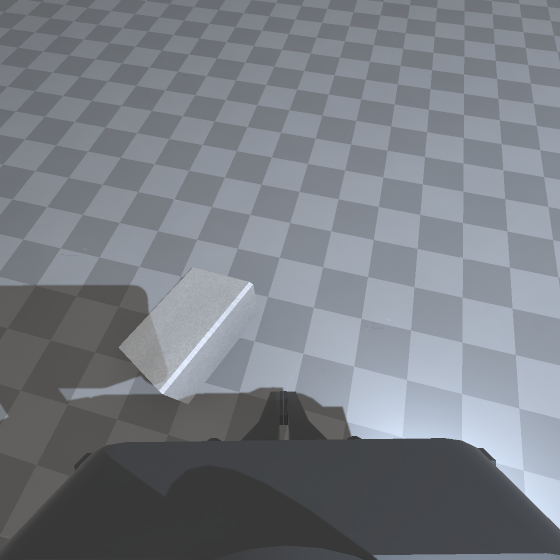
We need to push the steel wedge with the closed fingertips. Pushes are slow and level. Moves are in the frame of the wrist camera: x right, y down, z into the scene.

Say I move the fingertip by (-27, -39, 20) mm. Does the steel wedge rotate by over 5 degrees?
Yes
